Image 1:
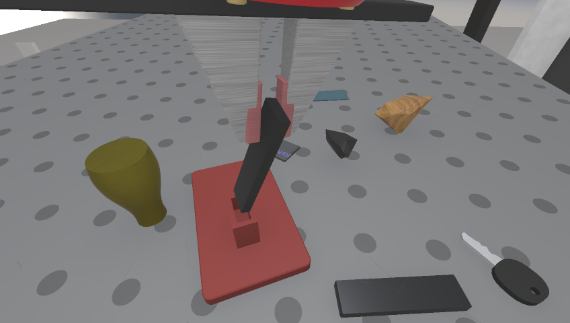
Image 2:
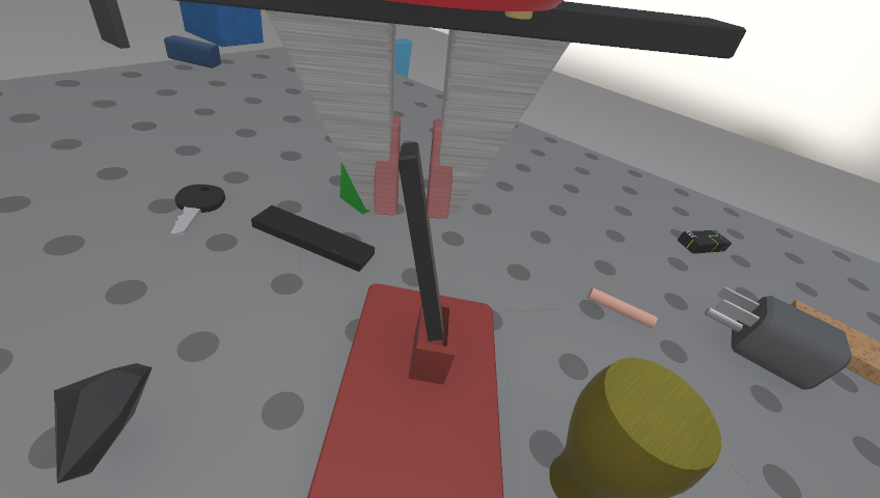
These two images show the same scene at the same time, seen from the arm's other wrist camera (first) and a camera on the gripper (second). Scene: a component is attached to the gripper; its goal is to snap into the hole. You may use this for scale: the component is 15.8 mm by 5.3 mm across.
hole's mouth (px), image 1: x=240, y=208
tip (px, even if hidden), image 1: x=241, y=201
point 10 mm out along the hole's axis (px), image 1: x=238, y=196
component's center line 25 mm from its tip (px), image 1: x=252, y=172
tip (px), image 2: x=435, y=326
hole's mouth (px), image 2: x=438, y=324
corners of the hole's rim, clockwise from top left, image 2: x=429, y=304, x=449, y=307, x=447, y=346, x=425, y=342
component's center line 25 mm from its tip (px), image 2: x=426, y=268
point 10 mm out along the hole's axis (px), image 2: x=443, y=306
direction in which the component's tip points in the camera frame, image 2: [0.11, 0.87, 0.48]
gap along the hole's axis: 2 mm
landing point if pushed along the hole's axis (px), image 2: x=434, y=330
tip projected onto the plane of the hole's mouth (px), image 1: x=241, y=203

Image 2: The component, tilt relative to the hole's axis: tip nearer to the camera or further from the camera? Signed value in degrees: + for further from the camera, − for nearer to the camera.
-7

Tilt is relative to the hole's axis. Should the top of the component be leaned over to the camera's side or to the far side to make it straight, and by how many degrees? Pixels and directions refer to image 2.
To the camera's side, 7 degrees.

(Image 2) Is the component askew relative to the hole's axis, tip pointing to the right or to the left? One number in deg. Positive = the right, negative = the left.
20

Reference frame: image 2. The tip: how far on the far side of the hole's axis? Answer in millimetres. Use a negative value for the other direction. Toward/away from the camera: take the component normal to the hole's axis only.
-3

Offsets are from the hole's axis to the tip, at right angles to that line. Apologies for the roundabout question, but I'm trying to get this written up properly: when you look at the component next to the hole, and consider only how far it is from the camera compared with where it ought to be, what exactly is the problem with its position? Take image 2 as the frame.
It's too close to the camera

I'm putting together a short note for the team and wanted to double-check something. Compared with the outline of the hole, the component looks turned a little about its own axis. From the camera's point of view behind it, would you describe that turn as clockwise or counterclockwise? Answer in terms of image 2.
Counterclockwise

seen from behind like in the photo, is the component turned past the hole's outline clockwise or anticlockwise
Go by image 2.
anticlockwise
